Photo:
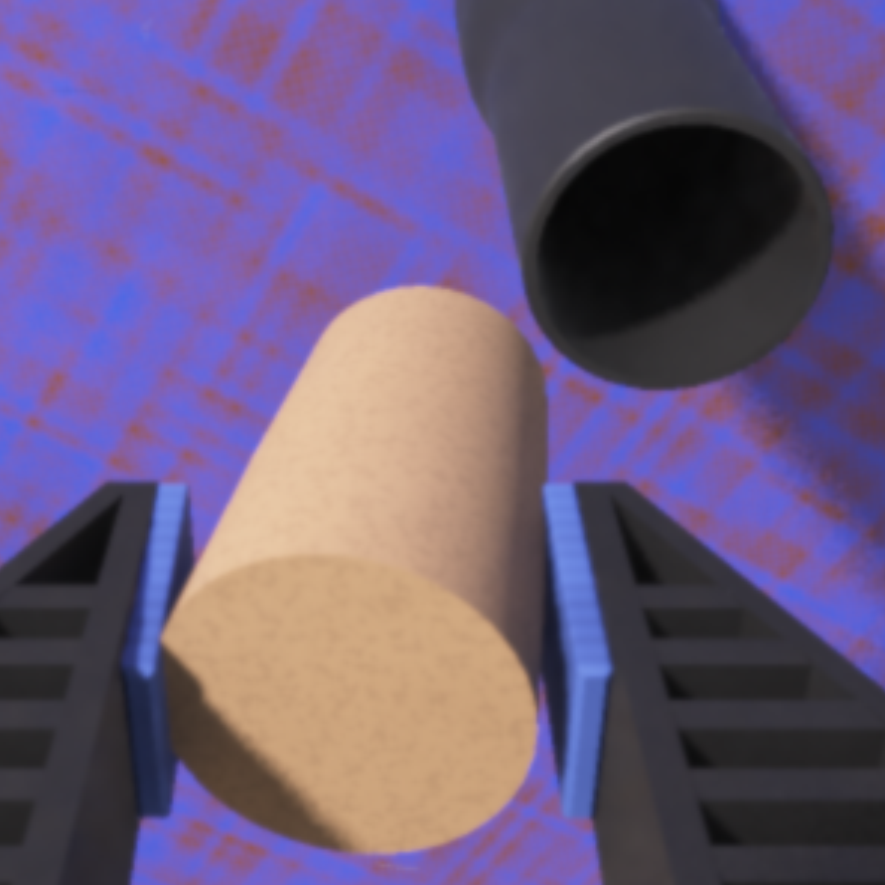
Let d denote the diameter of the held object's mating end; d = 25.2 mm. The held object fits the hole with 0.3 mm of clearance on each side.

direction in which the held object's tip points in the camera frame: [0.17, -0.51, 0.84]
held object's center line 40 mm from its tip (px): (352, 673)
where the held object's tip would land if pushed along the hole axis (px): (425, 373)
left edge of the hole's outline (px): (539, 290)
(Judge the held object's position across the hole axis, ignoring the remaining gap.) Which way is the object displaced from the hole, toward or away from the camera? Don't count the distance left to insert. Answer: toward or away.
away
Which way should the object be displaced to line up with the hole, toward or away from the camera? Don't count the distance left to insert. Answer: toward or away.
toward
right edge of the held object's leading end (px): (545, 378)
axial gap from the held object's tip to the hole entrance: 4.2 mm
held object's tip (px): (426, 396)
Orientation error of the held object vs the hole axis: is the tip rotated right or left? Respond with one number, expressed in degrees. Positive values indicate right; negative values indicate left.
9
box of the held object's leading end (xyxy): [308, 286, 547, 497]
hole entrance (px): (677, 258)
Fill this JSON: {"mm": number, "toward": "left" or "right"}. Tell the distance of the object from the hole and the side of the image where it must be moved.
{"mm": 25.1, "toward": "right"}
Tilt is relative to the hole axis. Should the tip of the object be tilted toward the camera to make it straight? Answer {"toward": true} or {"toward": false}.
{"toward": true}
